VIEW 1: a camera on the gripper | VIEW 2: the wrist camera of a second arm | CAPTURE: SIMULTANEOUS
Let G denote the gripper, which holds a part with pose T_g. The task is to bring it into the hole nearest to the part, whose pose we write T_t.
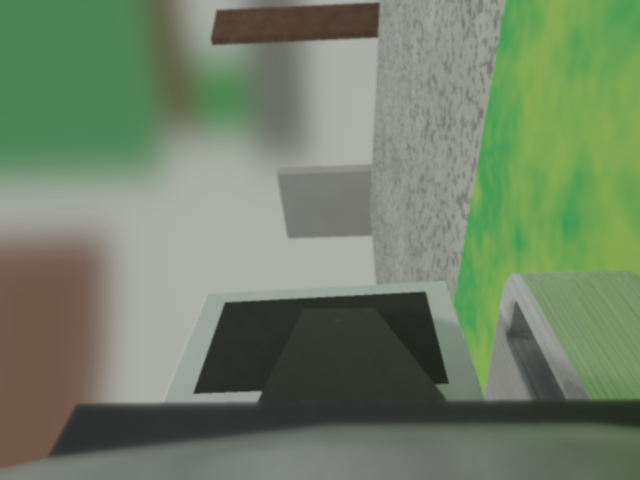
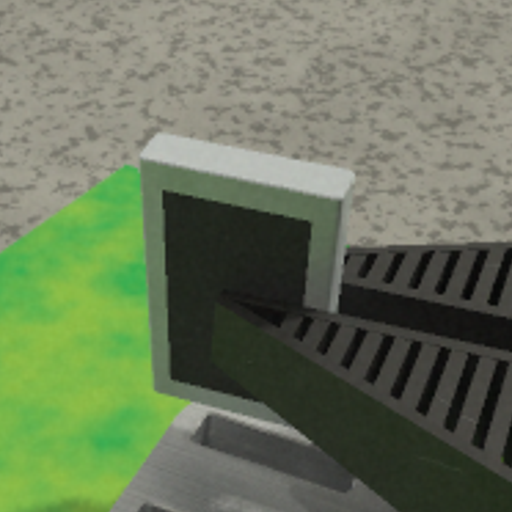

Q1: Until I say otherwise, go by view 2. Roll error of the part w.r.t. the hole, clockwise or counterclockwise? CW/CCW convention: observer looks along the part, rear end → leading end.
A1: counterclockwise

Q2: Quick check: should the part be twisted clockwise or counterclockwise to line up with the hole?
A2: clockwise

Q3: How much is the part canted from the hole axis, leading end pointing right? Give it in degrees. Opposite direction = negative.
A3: 2

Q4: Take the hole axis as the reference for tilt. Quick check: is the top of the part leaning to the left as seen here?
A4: Yes.

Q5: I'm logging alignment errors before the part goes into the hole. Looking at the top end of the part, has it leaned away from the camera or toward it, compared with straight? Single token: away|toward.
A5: toward

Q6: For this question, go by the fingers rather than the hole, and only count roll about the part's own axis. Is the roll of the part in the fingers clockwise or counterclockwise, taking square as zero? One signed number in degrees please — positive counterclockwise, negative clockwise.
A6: 1

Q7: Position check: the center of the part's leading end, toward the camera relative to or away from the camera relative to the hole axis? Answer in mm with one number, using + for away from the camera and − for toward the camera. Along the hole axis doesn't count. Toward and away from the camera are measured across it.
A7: 2.7

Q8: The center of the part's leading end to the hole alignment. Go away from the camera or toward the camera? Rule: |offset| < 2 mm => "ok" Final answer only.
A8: toward
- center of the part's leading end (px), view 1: (462, 350)
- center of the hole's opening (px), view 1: (541, 386)
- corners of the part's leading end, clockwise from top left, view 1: (445, 278), (486, 404), (483, 445), (444, 312)
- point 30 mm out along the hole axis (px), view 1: (369, 390)
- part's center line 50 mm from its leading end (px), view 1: (207, 361)
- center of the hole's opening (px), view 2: (275, 450)
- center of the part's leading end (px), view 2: (237, 398)
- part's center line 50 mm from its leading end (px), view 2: (245, 182)
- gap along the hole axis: 11.6 mm
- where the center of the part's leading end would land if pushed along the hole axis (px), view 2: (234, 438)
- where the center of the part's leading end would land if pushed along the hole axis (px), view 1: (523, 348)

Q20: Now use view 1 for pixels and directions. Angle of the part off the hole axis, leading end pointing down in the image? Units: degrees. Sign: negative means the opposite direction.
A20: -1

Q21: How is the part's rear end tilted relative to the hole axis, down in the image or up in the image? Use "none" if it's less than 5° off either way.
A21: none

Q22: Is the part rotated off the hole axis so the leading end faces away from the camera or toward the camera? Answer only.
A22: toward
